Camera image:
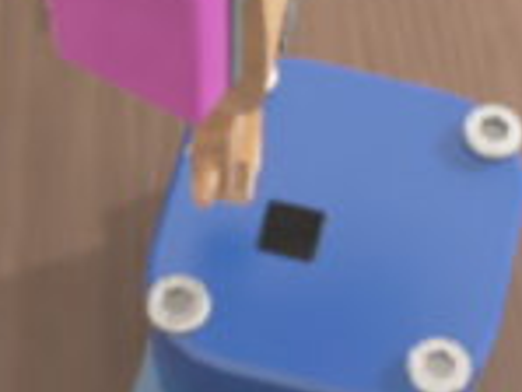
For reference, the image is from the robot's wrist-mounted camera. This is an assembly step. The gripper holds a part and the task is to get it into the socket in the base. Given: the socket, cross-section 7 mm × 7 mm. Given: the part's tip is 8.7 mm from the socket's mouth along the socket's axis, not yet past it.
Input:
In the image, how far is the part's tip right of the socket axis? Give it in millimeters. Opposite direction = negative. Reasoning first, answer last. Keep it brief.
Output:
Tip at (225, 175), socket at (290, 231)
Gap along the axis ≈ 8.7 mm
Pushed straight in, it lands at (224, 214)
Its miss has a component of 66.1 px left
Scale that way ≈ 8.7 px/mm
Offset = 66.1 / 8.7 = 7.6 mm
Final answer: -7.6
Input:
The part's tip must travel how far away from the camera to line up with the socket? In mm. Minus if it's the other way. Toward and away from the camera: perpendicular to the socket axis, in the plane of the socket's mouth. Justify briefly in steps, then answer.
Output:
Tip at (225, 175), socket at (290, 231)
Gap along the axis ≈ 8.7 mm
Pushed straight in, it lands at (224, 214)
Its miss has a component of 13.5 px farther from the camera
Scale that way ≈ 7.74 px/mm
Offset = 13.5 / 7.74 = 1.7 mm
Final answer: -1.7
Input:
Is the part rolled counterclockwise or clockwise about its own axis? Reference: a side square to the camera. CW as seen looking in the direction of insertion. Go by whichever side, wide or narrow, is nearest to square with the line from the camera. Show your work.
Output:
Across its tip, its midline runs from (195, 169) to (254, 182)
Square to the camera, that would run from (194, 175) to (255, 176)
So it's rolled about 13° clockwise
Final answer: Clockwise
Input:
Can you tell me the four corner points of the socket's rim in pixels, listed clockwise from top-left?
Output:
(268, 197), (327, 211), (312, 264), (253, 250)
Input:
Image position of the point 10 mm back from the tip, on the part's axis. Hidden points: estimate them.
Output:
(225, 126)
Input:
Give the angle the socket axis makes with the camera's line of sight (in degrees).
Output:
28
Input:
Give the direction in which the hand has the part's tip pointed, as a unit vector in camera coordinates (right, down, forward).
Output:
[-0.04, 0.33, 0.94]
